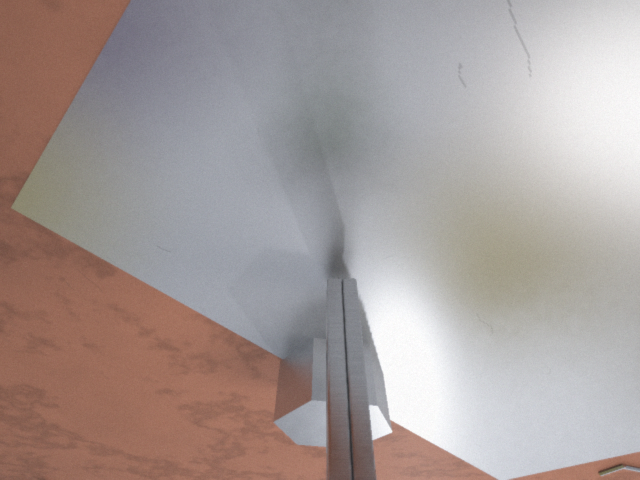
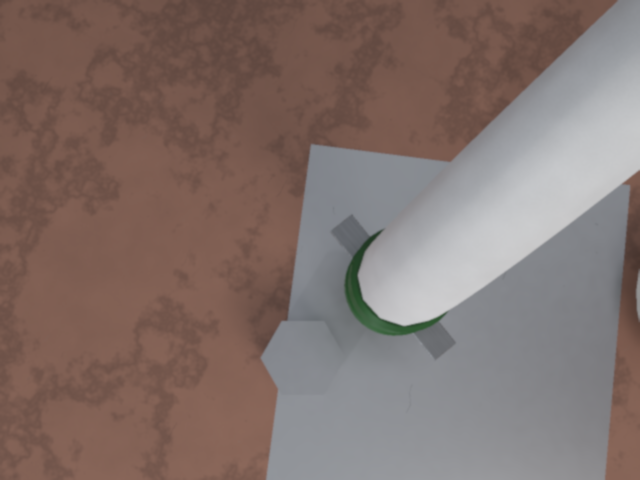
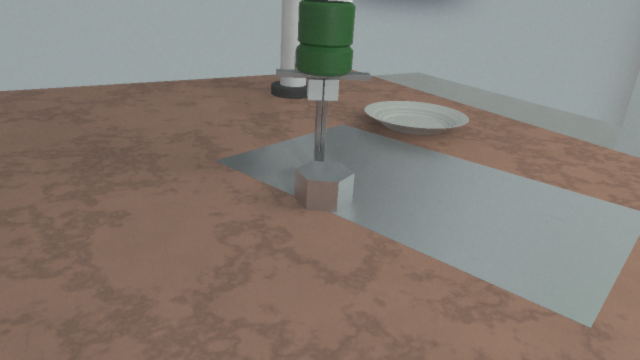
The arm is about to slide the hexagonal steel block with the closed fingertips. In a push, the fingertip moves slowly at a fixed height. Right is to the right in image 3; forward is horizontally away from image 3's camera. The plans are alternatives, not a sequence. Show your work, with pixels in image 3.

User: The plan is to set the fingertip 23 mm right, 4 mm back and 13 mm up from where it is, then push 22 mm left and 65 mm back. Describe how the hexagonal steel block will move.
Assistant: Center of mass: [323, 185]
Path: [337, 159] to [319, 179]
Looking along the push, its line passes 6 mm right of the center of mass.
Pushing on the right turns it counterclockwise.
Answer: It slides, and turns counterclockwise by about 10° (seen from above).

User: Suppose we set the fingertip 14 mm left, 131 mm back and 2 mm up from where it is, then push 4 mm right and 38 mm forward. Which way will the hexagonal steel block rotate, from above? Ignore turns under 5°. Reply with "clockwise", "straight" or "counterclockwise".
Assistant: Center of mass: [323, 185]
Path: [303, 214] to [308, 197]
Looking along the push, its line passes 14 mm left of the center of mass.
Pushing on the left turns it clockwise.
Answer: clockwise

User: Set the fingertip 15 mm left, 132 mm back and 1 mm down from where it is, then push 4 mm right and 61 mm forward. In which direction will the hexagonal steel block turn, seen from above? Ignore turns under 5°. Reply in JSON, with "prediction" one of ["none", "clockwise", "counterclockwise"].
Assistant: Center of mass: [323, 185]
Path: [302, 217] to [308, 191]
Looking along the push, its line passes 17 mm left of the center of mass.
Pushing on the left turns it clockwise.
Answer: {"prediction": "clockwise"}

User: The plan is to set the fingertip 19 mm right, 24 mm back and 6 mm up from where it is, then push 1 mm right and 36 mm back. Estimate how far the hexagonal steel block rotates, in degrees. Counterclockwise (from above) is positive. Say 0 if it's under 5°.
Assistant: Center of mass: [323, 185]
Path: [334, 170] to [336, 182]
Looking along the push, its line passes 14 mm left of the center of mass.
Pushing on the left turns it clockwise.
Answer: -15
